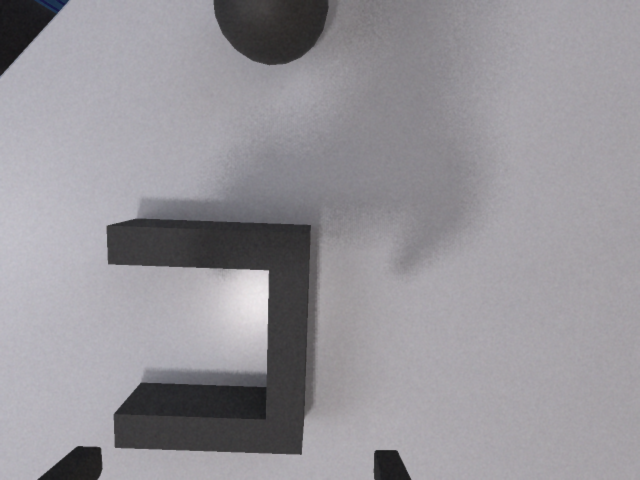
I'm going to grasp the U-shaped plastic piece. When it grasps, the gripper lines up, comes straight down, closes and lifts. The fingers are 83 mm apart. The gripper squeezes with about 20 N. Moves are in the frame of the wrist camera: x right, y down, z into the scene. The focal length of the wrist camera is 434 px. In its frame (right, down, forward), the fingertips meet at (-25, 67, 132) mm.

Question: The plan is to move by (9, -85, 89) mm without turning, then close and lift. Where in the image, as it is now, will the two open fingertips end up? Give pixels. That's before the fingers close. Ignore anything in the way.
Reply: (207, 203) and (370, 205)

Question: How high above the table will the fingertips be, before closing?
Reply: 16 mm

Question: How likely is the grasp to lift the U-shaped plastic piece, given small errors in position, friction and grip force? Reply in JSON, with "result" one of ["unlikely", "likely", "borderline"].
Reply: {"result": "unlikely"}
